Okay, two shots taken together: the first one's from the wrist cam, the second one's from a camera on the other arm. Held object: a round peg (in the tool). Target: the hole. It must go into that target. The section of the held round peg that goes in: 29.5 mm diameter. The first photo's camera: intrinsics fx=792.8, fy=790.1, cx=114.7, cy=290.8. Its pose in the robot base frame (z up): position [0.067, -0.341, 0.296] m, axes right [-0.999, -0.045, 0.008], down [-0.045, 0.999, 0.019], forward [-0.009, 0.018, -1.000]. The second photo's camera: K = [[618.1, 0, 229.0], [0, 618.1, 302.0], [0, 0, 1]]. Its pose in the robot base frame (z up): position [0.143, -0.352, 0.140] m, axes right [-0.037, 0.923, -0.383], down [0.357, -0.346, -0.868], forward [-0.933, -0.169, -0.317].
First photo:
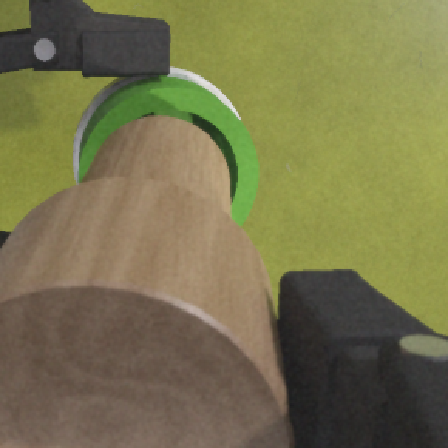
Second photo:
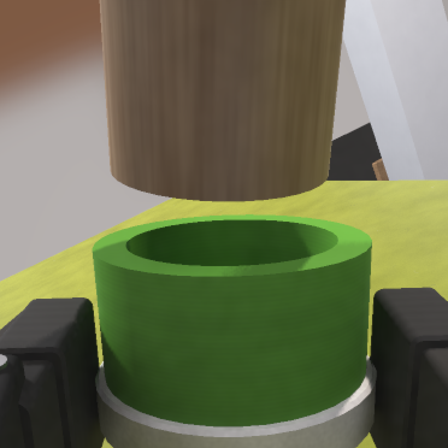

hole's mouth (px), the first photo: (168, 179)
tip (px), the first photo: (159, 185)
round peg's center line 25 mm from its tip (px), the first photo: (149, 227)
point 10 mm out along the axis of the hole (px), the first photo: (173, 191)
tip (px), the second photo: (219, 168)
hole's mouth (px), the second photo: (231, 239)
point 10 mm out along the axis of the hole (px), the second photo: (229, 169)
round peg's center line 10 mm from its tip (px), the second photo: (221, 91)
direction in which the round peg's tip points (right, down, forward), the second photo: [-0.03, 0.89, 0.46]
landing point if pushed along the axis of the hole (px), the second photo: (222, 244)
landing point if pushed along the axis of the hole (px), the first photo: (154, 173)
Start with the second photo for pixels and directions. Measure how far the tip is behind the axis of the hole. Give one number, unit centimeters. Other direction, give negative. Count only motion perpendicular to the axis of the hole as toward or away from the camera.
-0.32
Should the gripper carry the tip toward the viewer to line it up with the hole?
no
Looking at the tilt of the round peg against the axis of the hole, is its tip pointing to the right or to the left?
left
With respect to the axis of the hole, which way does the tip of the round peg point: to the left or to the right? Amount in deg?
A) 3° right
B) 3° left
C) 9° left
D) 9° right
B
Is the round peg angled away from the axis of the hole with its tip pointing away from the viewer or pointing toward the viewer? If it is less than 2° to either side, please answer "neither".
away
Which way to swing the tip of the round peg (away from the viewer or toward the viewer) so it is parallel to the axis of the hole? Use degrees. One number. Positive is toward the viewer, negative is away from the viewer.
9
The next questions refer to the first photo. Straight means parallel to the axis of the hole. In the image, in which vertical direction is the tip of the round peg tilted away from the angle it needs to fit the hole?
Up
